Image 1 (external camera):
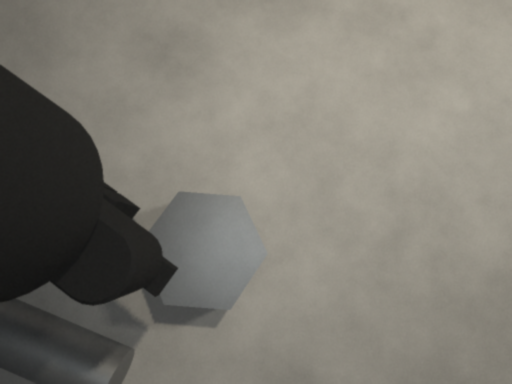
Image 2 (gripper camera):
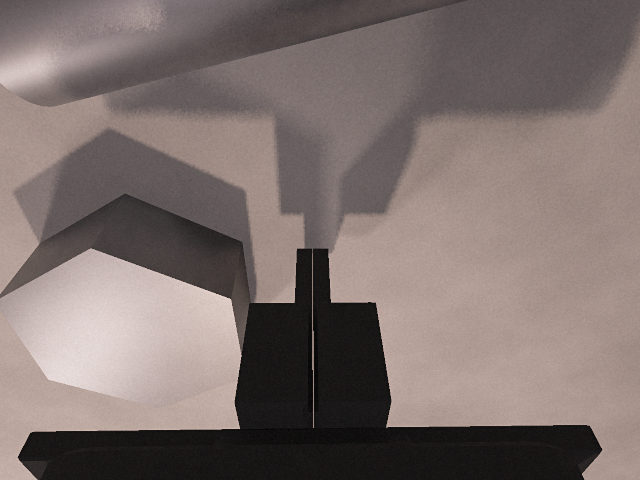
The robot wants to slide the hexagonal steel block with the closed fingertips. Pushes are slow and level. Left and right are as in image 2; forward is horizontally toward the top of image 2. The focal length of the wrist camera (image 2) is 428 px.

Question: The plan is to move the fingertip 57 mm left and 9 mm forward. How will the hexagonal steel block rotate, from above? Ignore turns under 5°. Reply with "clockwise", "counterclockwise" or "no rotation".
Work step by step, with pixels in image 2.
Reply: The push goes from (312, 272) to (126, 251).
In image 2, it goes mostly left.
The center of mass is at (144, 311). Projected to the push's height, it's at (145, 307).
The push's line passes above the center of mass.
Pushing left, above the center of mass, turns it counterclockwise.
Answer: counterclockwise

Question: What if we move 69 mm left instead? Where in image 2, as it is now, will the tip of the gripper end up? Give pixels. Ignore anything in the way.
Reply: (95, 274)

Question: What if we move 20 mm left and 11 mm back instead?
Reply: (252, 297)

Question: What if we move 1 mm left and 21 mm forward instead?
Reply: (308, 217)
